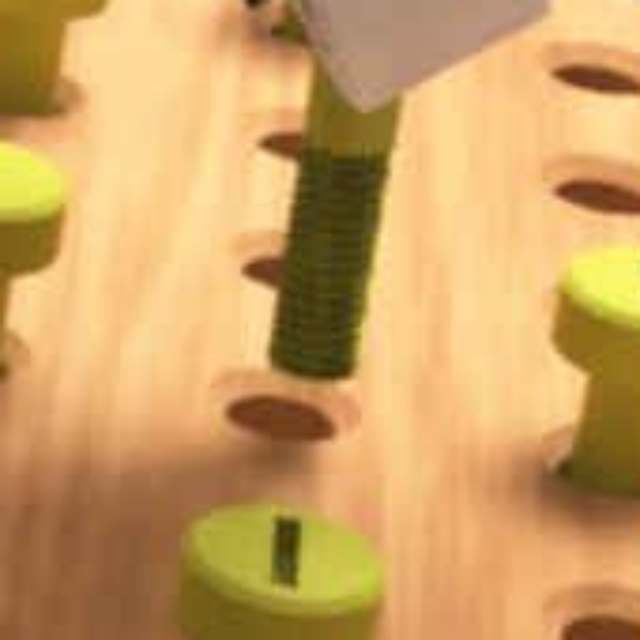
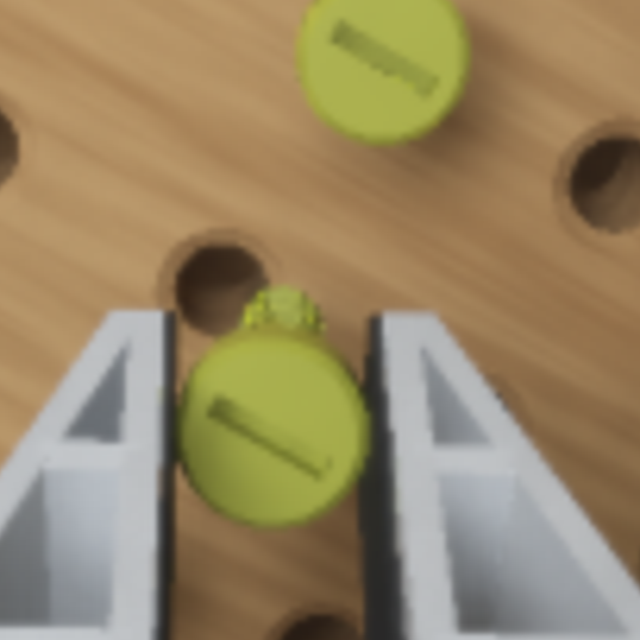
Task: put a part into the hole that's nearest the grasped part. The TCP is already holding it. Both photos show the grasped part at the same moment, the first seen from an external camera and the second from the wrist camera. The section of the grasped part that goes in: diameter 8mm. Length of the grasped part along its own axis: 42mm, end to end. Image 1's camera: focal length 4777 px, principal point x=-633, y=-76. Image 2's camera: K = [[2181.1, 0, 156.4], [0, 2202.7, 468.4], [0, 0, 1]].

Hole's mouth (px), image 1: x=283, y=403
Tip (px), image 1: x=311, y=365
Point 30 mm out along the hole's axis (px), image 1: x=339, y=88
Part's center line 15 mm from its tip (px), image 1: x=338, y=202
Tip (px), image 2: x=282, y=326
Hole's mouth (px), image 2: x=221, y=294
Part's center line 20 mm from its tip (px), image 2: x=277, y=373
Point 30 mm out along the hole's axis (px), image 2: x=223, y=369
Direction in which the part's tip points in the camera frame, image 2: [0.08, -0.27, 0.96]
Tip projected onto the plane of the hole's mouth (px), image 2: x=280, y=310
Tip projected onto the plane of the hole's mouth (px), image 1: x=298, y=437

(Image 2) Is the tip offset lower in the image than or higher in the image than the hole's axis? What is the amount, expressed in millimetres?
Lower, 2 mm

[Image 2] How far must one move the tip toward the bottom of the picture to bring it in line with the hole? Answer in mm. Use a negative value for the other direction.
-2

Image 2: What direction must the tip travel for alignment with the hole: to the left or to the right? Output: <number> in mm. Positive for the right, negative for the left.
-6

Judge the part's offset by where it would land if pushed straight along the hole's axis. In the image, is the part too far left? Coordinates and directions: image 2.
No

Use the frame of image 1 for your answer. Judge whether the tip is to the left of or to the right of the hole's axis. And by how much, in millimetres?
Right, 2 mm

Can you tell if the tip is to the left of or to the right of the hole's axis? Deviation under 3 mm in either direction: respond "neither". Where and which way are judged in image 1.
neither
